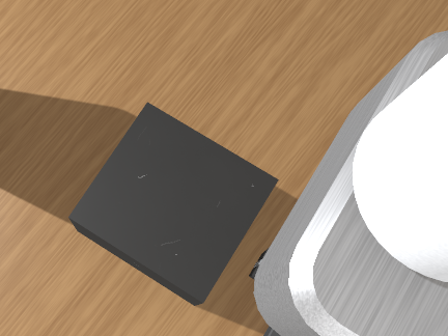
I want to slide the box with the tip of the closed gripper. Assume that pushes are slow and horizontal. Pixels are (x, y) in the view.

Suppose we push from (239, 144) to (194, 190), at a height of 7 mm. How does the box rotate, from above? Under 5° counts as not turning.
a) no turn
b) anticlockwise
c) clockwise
a
